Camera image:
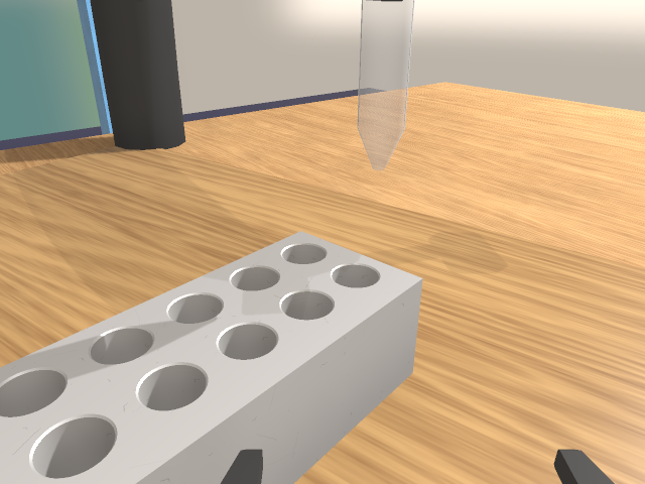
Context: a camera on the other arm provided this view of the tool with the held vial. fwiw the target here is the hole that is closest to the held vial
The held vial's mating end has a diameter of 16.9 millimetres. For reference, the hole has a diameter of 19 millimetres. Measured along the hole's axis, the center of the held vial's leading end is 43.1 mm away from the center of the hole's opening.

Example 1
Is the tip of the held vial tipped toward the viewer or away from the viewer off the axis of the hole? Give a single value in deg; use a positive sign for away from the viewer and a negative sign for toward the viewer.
0

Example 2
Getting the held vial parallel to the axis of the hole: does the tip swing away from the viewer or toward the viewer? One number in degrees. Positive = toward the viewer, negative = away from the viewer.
0

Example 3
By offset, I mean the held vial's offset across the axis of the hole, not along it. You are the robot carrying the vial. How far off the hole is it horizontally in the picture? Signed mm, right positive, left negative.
+7.0 mm

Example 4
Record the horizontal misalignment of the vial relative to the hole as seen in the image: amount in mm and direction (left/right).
7.0 mm right

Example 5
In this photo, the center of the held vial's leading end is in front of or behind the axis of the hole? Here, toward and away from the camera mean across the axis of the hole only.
behind

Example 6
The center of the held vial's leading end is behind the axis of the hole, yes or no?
yes

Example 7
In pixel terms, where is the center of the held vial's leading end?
(378, 168)

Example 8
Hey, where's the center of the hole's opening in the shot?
(355, 274)

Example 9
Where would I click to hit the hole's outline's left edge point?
(331, 273)

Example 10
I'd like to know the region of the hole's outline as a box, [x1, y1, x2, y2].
[331, 263, 378, 287]

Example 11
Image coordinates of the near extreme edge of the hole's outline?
(354, 287)

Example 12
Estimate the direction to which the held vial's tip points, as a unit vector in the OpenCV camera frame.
[0.00, 0.90, 0.44]

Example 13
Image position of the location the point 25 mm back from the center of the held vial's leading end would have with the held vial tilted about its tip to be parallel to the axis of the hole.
(382, 100)

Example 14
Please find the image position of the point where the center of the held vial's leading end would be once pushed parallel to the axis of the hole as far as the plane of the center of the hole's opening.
(372, 270)
